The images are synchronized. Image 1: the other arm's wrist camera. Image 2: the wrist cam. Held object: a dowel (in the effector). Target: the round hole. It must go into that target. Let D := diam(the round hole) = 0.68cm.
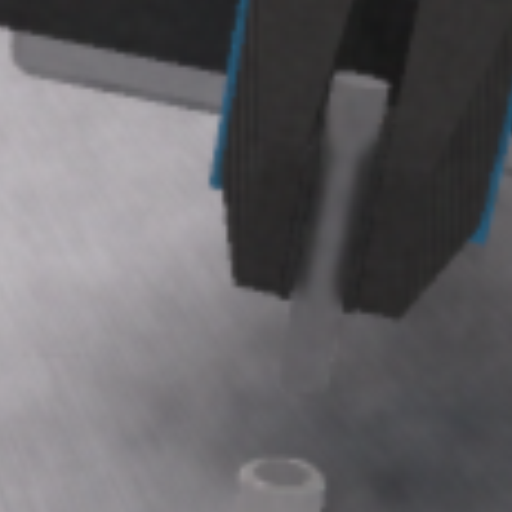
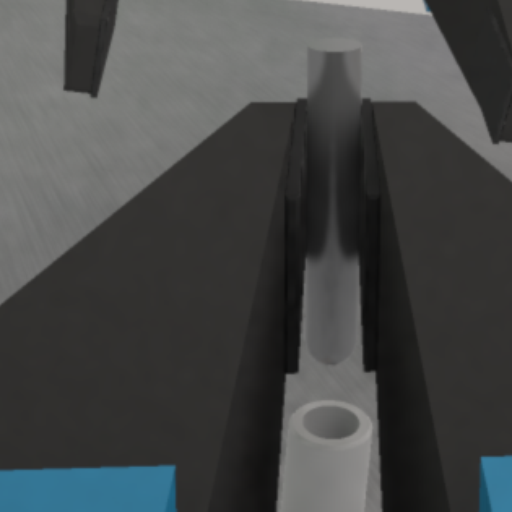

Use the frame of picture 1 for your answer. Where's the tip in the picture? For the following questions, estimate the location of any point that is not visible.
(298, 397)

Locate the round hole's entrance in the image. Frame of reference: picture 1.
(282, 473)

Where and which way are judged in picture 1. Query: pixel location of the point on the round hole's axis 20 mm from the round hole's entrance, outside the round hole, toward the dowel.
(299, 311)

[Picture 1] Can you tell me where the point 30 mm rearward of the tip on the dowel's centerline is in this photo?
(348, 147)

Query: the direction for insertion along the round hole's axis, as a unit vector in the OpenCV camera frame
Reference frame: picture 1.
[-0.12, 0.92, 0.38]

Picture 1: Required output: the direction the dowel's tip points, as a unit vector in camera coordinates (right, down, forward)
[-0.20, 0.91, 0.37]

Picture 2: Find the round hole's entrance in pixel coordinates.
(331, 422)

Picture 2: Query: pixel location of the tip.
(331, 361)

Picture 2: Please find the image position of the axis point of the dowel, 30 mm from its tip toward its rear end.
(334, 110)

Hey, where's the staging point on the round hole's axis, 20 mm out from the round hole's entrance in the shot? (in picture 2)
(346, 262)

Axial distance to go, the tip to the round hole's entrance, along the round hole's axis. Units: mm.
9 mm

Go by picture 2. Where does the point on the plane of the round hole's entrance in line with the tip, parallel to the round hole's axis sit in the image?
(324, 432)

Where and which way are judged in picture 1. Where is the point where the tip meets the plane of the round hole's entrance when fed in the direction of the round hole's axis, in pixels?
(291, 467)

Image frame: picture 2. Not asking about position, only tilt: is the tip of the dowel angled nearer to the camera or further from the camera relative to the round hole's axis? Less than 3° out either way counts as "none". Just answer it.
none

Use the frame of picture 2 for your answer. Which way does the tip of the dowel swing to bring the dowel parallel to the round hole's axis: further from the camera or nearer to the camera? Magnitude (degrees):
0°

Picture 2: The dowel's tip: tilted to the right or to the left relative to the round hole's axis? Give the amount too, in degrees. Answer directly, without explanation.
right, 5°

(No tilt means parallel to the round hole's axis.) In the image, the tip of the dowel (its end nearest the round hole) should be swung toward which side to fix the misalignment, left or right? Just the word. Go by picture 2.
left

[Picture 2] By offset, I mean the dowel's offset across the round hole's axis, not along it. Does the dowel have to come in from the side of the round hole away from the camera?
No

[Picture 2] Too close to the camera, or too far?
Too close.

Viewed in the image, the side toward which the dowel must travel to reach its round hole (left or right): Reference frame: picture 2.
Right
